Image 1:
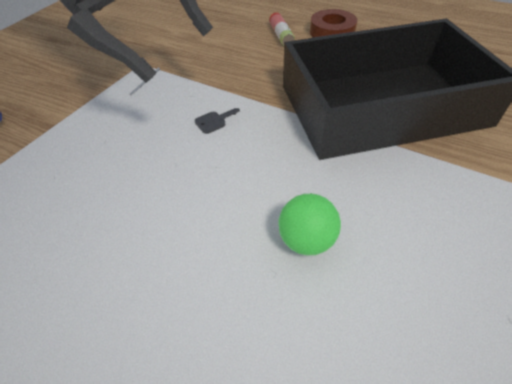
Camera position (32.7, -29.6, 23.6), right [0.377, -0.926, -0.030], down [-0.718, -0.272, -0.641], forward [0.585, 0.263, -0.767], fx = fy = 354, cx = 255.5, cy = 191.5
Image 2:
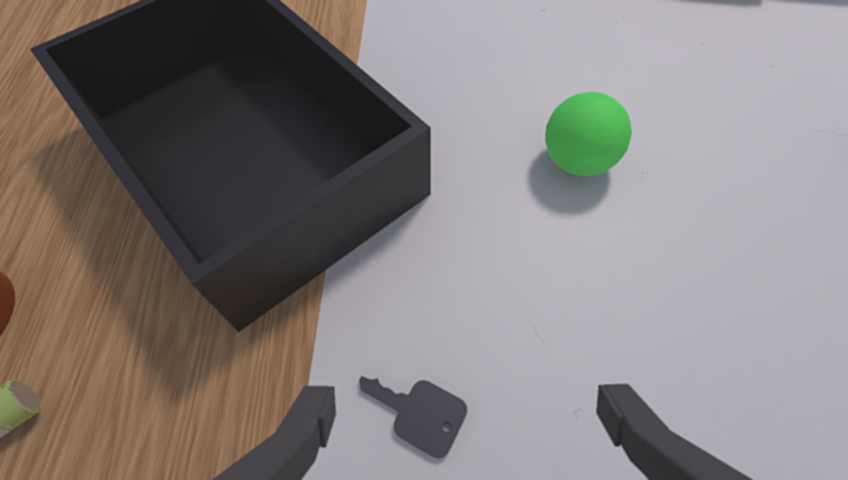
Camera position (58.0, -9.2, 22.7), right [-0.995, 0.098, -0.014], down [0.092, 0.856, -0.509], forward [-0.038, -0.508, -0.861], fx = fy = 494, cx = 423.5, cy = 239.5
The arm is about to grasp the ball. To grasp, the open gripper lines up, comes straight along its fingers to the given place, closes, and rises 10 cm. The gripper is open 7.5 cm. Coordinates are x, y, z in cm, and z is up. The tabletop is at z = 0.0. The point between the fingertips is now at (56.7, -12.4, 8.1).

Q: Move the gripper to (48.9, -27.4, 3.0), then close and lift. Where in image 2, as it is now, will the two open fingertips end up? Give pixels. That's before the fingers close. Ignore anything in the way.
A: (495, 121) and (636, 119)

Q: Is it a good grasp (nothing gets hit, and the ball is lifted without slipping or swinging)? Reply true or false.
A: true
